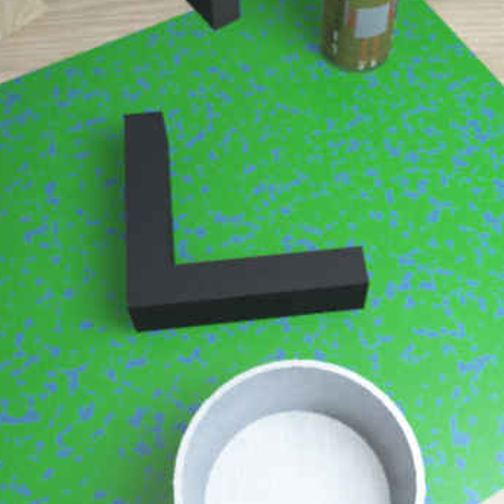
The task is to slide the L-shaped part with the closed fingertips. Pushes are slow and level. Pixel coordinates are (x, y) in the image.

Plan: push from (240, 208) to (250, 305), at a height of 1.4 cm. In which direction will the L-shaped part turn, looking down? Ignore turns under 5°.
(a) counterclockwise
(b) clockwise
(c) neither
b
